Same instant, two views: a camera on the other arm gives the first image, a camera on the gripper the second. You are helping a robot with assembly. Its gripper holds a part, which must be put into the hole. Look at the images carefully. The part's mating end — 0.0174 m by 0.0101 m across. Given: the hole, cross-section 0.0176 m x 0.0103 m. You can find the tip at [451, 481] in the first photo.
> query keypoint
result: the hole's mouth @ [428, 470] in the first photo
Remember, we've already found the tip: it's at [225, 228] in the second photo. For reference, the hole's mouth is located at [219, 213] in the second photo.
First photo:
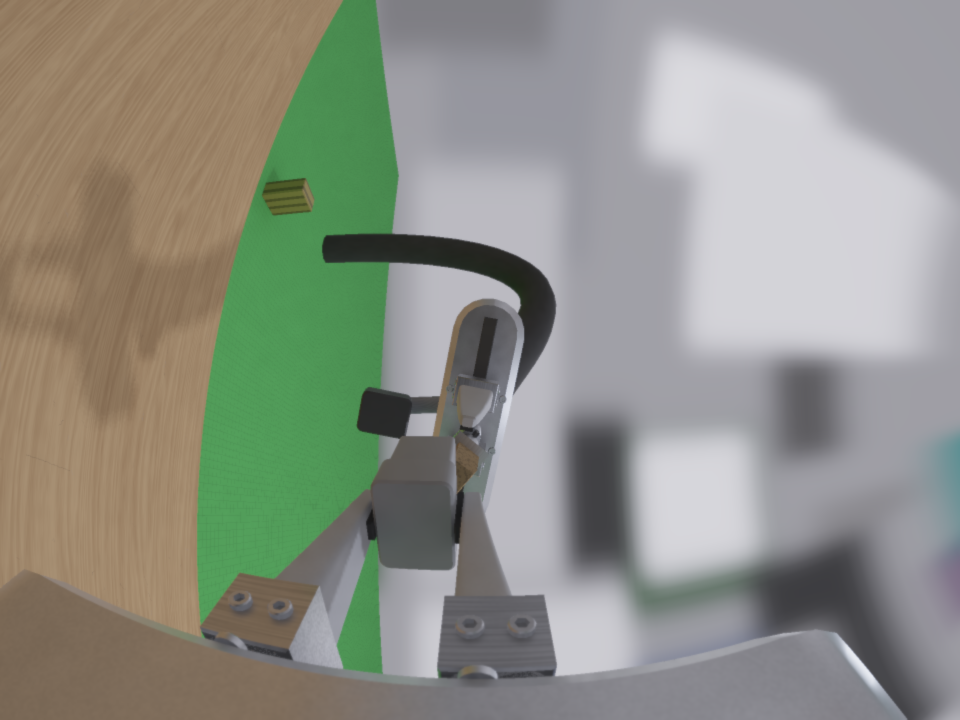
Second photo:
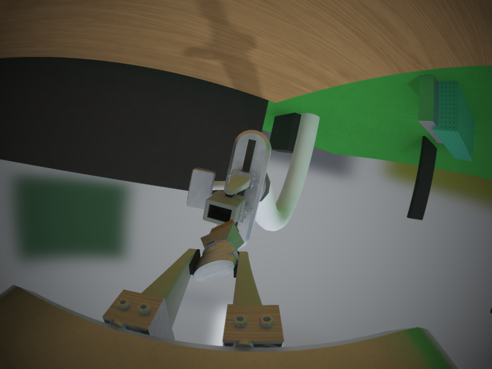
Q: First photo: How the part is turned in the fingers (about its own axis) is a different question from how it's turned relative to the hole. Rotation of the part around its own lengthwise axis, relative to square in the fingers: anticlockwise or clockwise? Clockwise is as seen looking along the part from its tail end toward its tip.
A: anticlockwise
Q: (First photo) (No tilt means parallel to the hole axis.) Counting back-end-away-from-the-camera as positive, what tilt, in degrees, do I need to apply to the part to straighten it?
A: -7 degrees
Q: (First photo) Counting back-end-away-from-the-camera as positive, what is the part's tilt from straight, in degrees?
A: 7 degrees
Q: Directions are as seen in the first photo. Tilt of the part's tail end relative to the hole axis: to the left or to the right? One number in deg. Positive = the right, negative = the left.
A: +3
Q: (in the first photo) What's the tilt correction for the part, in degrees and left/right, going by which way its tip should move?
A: 3° right
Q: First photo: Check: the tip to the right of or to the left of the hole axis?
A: right
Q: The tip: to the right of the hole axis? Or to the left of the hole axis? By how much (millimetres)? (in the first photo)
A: right, 8.3 mm
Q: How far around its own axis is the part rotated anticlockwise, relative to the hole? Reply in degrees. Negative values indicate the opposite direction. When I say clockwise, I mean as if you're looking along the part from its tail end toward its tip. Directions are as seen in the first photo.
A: +39
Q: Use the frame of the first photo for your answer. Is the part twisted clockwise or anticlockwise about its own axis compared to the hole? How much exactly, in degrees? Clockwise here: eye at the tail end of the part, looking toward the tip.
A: anticlockwise, 39°
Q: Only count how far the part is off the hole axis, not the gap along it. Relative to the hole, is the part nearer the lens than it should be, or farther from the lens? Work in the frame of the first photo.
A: Farther
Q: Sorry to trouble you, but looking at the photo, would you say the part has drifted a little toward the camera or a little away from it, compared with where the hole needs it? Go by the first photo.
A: away
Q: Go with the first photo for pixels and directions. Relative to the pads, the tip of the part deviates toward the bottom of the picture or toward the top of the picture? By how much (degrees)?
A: 0°
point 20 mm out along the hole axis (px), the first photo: [434, 448]
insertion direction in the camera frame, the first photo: [0.00, 0.21, -0.98]
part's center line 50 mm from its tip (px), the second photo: [215, 264]
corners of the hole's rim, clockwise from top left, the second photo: [209, 204], [231, 210], [228, 222], [207, 216]
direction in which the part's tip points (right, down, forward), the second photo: [0.02, -0.22, 0.98]
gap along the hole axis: 10.1 mm
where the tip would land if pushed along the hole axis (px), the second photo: [228, 224]
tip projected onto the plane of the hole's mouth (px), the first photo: [449, 494]
